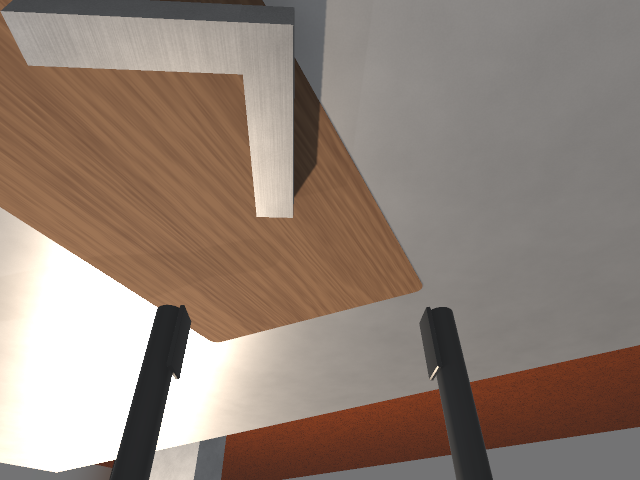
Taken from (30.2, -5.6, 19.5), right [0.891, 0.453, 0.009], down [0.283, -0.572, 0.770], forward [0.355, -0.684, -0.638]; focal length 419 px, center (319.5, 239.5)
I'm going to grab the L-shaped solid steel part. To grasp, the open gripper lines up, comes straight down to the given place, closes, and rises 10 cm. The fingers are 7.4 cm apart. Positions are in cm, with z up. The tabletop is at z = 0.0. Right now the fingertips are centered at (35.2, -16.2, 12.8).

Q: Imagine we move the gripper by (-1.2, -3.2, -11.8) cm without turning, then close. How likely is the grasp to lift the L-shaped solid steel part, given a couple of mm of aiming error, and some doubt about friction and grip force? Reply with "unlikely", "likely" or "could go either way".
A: could go either way

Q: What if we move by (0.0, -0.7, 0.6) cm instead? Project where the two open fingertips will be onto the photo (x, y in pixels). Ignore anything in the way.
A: (179, 339) and (412, 340)

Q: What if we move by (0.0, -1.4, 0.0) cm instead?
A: (178, 331) and (397, 332)

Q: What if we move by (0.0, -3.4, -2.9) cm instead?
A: (181, 289) and (360, 290)

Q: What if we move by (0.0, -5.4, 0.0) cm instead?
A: (156, 373) and (340, 374)
